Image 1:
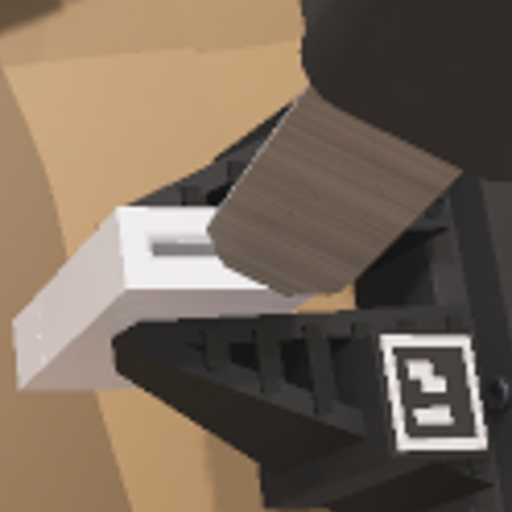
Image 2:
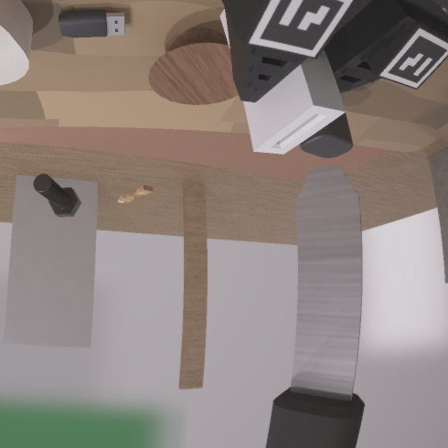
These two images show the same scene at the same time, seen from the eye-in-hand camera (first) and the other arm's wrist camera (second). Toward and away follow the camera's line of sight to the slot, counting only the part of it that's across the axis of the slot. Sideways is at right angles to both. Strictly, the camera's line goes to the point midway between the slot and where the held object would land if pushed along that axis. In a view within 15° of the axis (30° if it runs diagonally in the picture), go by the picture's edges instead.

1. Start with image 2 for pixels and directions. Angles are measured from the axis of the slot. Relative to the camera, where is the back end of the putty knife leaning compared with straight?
Away from the camera
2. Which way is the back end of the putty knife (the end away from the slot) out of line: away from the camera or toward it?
Away from the camera
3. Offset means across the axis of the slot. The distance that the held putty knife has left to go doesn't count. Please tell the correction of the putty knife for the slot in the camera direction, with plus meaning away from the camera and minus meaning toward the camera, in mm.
-4.7 mm
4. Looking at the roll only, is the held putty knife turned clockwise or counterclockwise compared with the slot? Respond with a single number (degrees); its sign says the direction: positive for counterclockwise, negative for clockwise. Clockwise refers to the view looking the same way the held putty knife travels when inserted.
-29
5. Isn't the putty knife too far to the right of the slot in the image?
Yes
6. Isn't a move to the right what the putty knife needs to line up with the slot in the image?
No
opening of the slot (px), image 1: [222, 248]
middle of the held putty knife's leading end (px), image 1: [255, 279]
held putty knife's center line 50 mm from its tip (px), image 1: [407, 102]
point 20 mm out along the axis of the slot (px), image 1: [289, 186]
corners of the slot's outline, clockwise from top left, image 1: [153, 239], [286, 240], [288, 256], [155, 255]
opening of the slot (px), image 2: [296, 133]
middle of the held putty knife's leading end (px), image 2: [323, 167]
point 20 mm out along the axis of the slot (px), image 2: [312, 216]
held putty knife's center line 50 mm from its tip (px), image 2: [322, 378]
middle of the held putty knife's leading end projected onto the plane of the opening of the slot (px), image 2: [316, 135]
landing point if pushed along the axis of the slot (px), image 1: [228, 301]
